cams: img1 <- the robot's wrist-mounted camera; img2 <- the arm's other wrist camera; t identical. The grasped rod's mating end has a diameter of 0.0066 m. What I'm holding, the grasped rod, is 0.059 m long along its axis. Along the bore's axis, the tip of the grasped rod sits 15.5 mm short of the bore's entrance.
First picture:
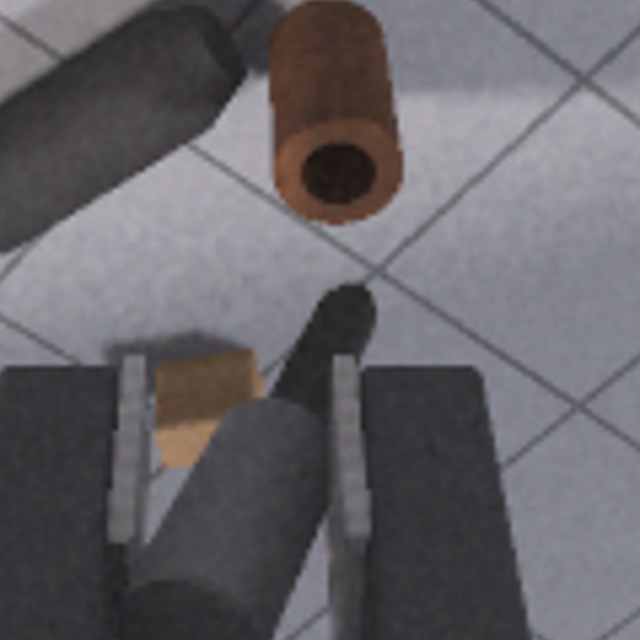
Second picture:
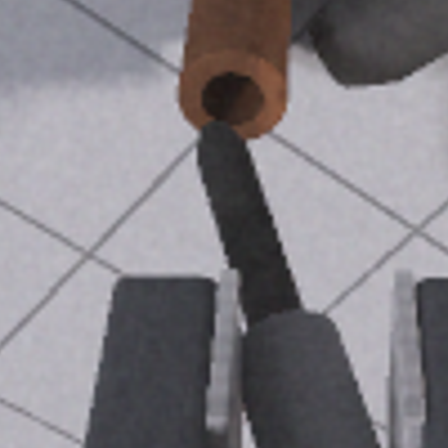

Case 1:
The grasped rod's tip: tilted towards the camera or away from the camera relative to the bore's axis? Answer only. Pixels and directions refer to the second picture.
Towards
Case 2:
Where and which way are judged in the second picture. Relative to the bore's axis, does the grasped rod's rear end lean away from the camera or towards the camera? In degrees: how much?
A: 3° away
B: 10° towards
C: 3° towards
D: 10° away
D
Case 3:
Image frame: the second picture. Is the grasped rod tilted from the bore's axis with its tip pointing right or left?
Left
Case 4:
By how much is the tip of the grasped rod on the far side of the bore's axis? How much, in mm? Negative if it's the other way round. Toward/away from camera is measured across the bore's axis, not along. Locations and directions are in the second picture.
-5.4
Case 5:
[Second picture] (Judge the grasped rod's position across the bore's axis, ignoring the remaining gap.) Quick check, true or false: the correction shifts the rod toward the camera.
False
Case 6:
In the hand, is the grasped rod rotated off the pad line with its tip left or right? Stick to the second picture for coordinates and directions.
Left
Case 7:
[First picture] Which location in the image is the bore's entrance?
(338, 173)
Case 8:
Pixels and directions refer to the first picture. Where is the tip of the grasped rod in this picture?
(355, 298)
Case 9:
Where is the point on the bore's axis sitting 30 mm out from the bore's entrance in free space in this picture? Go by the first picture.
(354, 346)
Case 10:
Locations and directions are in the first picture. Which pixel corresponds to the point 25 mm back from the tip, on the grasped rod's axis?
(297, 414)
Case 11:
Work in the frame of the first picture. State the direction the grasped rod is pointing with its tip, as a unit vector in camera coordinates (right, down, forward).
[0.28, -0.35, 0.89]
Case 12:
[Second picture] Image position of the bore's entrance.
(232, 99)
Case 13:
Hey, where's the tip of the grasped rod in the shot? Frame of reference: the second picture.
(214, 131)
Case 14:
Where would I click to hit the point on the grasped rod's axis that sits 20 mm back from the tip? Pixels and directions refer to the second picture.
(255, 255)
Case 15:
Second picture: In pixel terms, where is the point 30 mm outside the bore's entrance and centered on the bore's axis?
(219, 242)
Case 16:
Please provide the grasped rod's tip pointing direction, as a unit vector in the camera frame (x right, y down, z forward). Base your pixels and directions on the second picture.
[-0.28, -0.68, 0.67]
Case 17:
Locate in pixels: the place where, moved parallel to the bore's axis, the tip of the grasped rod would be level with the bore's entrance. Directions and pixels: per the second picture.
(222, 64)
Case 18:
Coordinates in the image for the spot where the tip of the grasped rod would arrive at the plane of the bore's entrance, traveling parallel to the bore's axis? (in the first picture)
(347, 213)
